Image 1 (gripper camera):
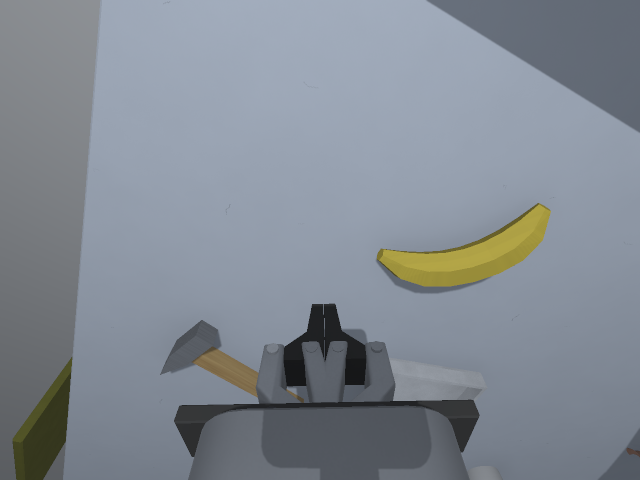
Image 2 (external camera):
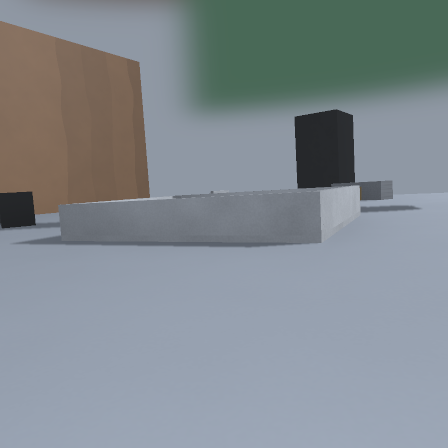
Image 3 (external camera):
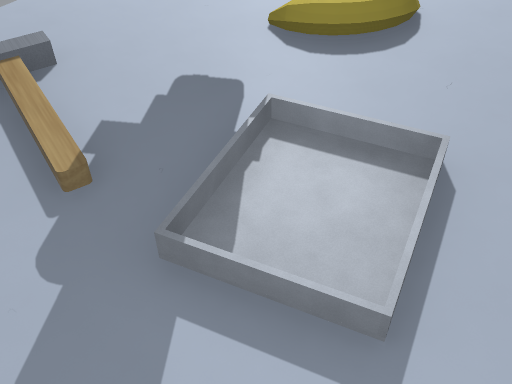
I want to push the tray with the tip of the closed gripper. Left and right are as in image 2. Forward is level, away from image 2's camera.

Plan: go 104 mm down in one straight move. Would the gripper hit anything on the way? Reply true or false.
false
